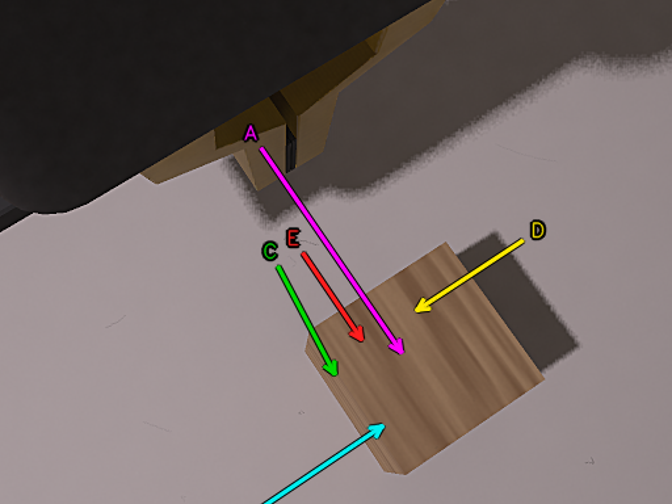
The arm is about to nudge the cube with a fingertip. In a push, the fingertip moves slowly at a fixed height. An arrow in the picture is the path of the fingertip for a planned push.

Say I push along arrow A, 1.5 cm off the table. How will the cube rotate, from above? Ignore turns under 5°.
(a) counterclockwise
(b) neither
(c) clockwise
b
